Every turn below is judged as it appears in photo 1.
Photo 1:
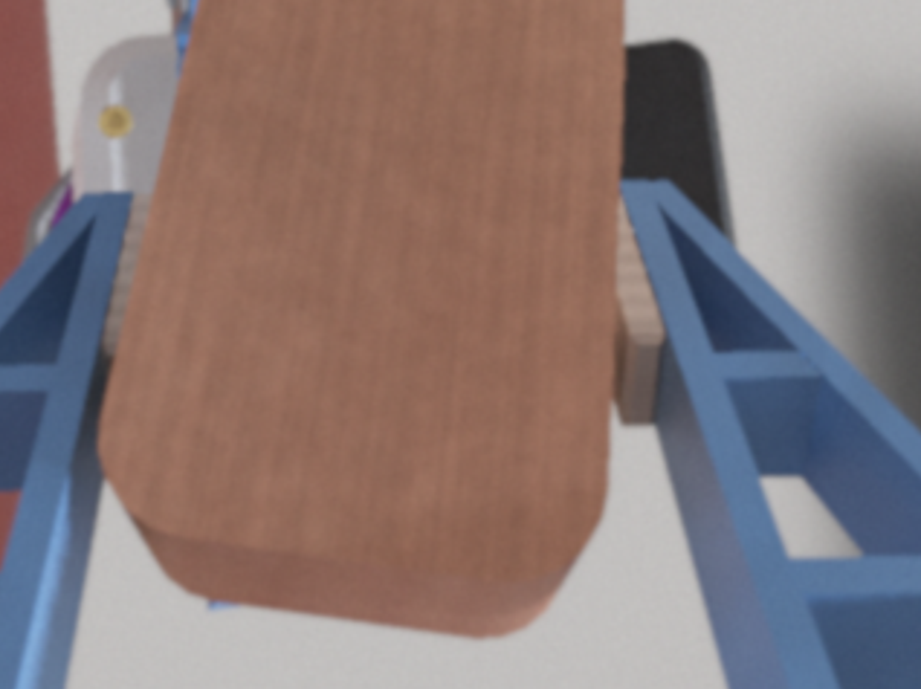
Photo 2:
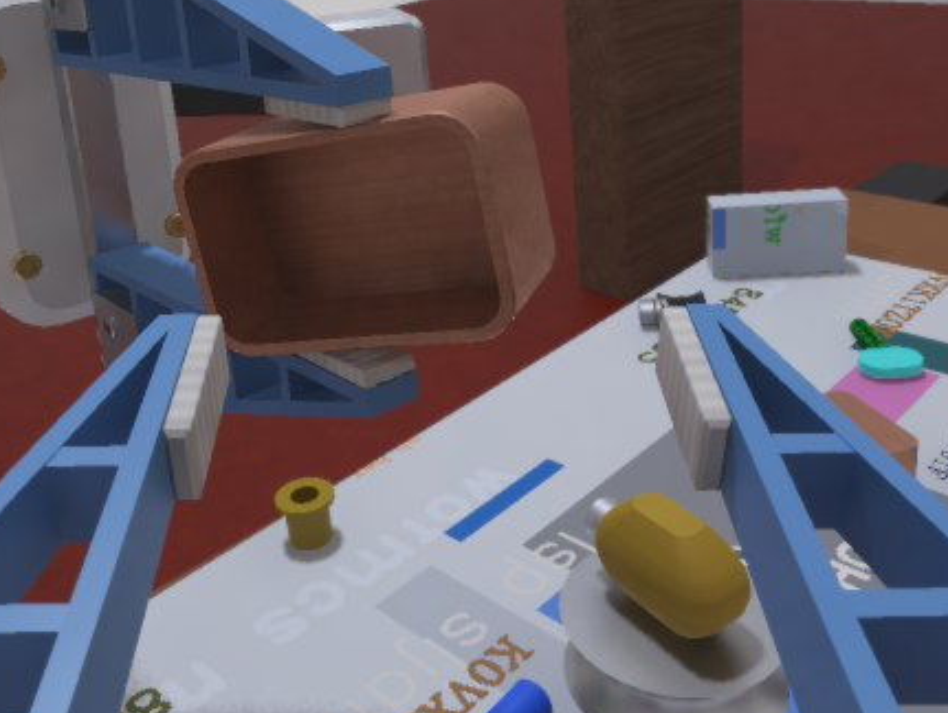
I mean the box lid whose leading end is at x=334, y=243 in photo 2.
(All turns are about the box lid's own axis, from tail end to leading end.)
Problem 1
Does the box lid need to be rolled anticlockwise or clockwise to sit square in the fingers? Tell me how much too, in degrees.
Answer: Anticlockwise, 9°

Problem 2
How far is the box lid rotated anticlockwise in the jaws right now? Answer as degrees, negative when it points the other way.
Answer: -9
